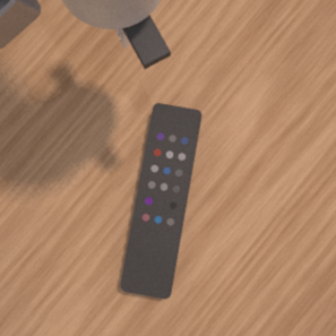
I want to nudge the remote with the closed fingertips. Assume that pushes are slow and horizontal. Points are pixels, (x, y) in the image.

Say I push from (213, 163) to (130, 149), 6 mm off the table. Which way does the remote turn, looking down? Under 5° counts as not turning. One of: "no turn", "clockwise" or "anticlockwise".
anticlockwise
